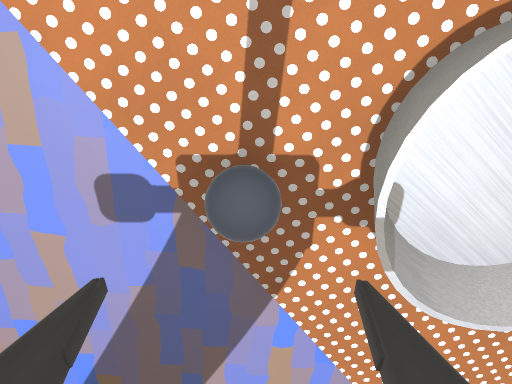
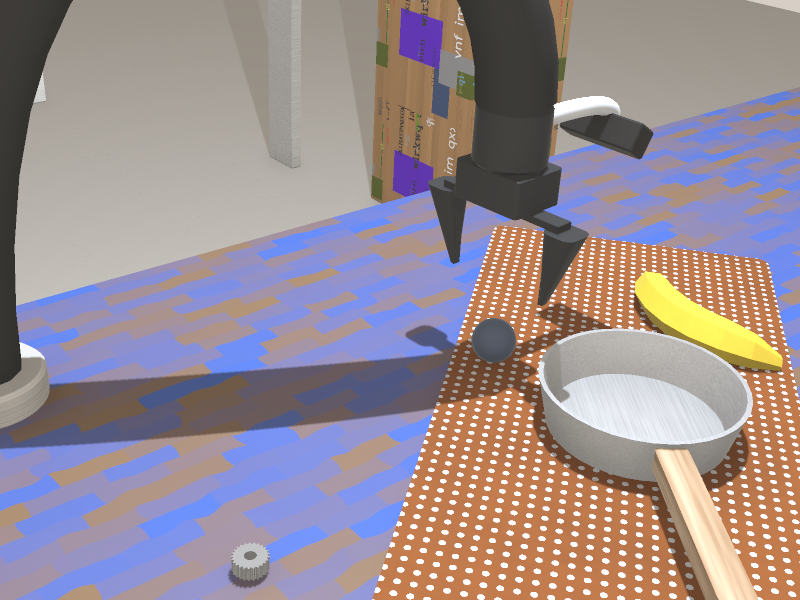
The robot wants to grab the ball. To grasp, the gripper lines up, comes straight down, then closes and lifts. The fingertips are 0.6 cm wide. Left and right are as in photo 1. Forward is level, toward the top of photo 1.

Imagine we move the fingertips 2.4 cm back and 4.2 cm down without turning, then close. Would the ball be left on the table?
Yes

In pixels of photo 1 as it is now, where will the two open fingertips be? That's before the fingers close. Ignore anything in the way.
[149, 256] and [329, 257]
